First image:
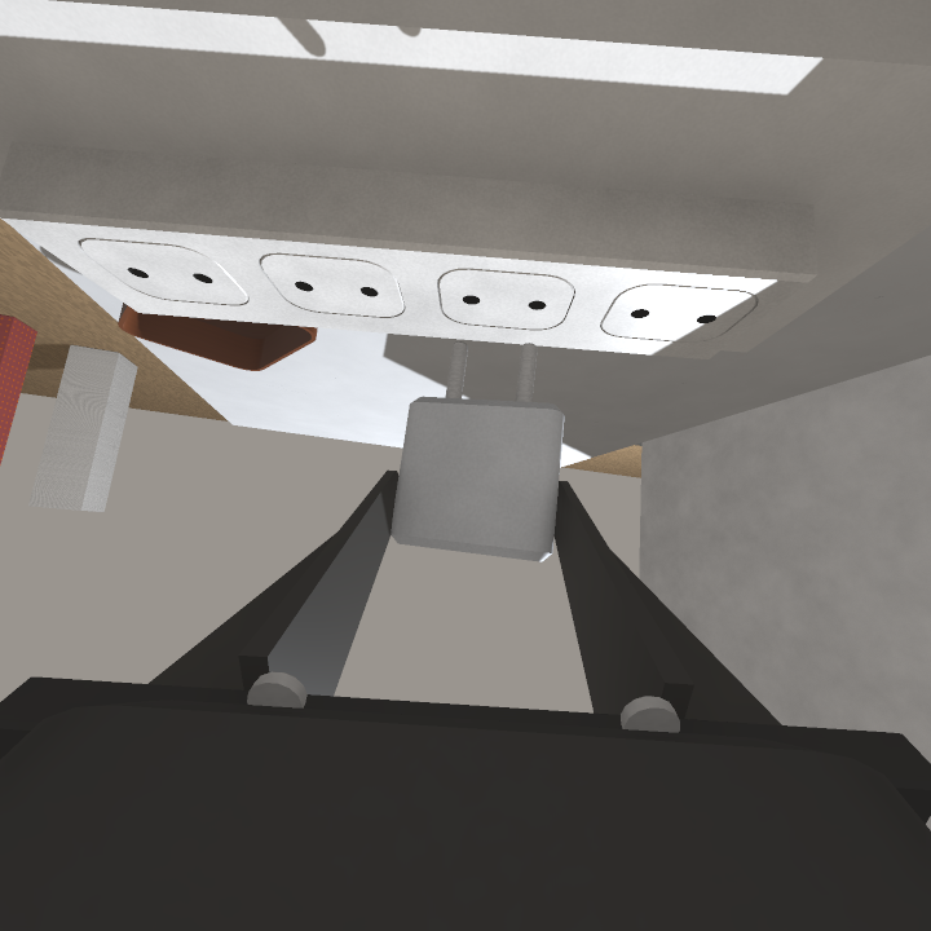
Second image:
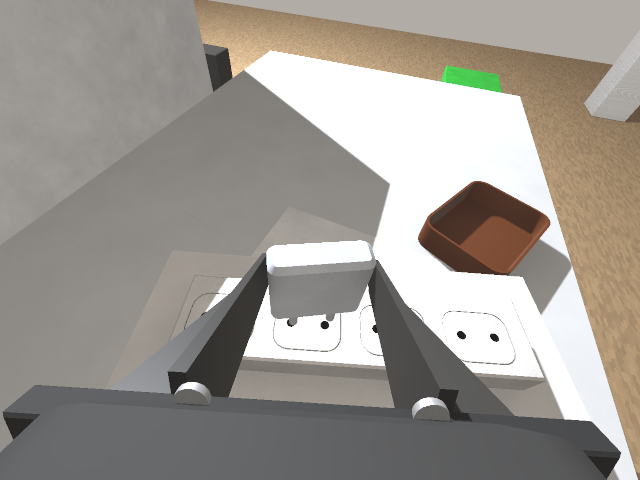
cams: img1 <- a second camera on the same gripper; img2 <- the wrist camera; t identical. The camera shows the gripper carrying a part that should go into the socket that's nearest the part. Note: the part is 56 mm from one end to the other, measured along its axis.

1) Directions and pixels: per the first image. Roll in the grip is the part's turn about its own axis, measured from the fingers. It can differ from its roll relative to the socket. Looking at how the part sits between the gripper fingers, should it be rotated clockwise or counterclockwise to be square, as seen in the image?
Clockwise
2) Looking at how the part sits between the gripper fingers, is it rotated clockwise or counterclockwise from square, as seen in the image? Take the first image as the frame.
Counterclockwise
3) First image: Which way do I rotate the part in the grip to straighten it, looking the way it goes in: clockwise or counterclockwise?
clockwise
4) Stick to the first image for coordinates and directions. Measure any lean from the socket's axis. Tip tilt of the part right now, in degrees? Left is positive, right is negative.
-2°
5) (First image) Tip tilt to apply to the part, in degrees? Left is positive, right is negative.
+2°
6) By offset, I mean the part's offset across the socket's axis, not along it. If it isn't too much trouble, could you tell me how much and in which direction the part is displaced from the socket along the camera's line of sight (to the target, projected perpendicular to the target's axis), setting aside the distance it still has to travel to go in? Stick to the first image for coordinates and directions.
4.6 mm toward the camera
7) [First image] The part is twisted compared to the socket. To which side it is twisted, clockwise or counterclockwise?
Counterclockwise
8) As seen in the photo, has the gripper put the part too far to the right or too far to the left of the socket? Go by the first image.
It has put it too far to the left.
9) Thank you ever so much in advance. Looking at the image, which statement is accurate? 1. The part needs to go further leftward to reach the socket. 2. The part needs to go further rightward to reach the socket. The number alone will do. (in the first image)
2
